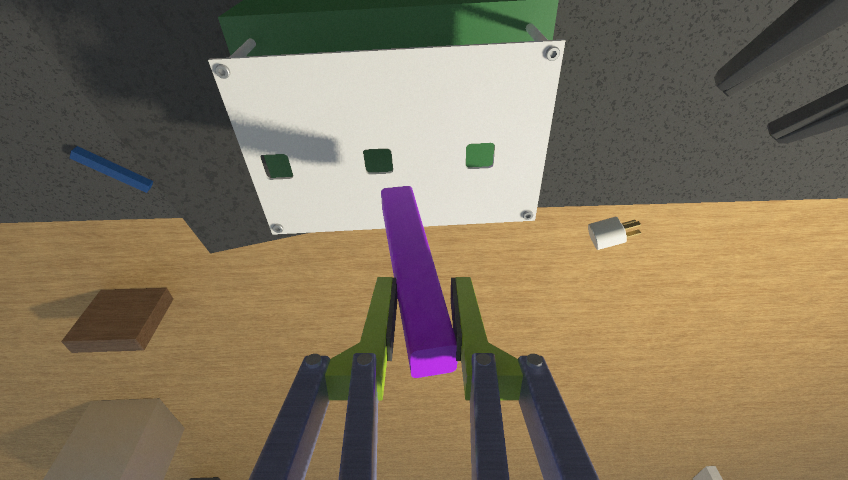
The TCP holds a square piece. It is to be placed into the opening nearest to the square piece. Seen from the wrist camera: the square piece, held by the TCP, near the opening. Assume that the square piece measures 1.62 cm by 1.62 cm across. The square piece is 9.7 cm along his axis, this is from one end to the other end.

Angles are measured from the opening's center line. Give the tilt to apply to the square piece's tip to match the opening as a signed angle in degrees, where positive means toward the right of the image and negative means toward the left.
+8°
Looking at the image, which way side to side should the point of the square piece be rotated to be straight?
Right
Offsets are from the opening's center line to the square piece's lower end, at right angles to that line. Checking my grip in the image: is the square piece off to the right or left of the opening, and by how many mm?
Right, 11.8 mm
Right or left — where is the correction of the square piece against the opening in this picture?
Left
